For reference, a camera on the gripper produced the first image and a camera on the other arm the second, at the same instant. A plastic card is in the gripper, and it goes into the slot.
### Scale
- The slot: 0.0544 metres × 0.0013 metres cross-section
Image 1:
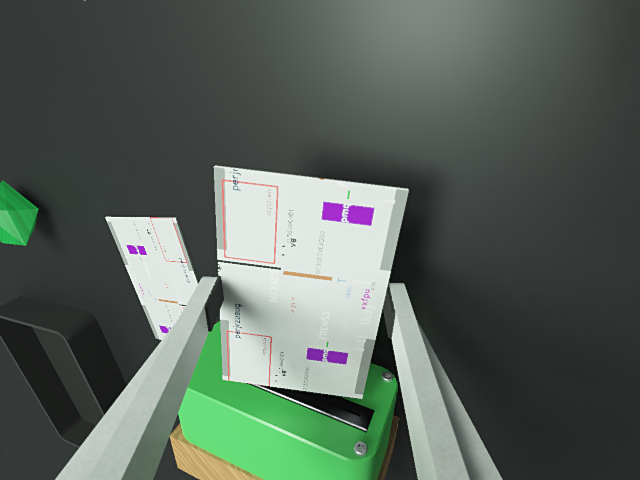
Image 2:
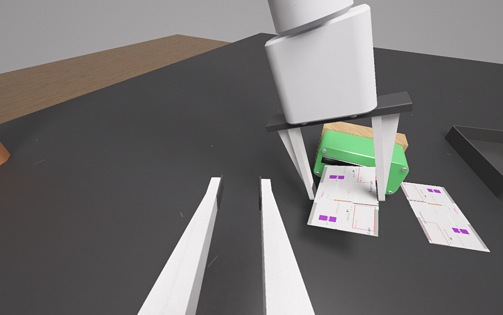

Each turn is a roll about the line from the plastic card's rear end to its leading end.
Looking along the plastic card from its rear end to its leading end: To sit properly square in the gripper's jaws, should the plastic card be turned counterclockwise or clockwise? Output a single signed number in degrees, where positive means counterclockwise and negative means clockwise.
3.7
